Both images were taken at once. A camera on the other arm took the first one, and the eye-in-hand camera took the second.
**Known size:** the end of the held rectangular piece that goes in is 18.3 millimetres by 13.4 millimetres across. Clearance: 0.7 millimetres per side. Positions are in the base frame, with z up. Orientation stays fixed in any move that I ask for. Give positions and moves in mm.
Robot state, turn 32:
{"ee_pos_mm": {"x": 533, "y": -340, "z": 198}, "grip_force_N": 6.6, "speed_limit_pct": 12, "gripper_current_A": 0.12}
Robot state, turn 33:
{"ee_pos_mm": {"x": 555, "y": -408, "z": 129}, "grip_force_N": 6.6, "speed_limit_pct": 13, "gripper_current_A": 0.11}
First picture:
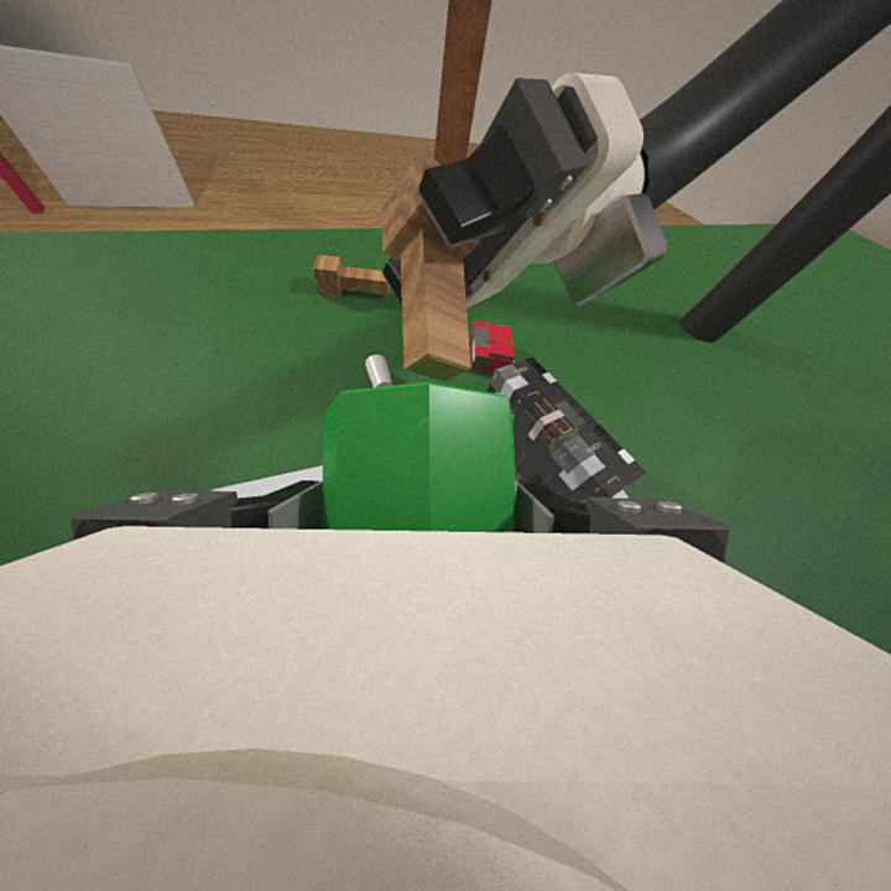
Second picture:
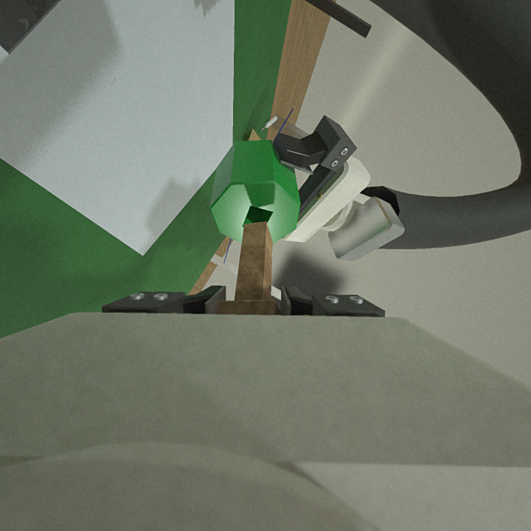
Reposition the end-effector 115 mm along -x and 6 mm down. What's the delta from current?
{"x": -115, "y": 0, "z": -6}
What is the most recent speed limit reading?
13%
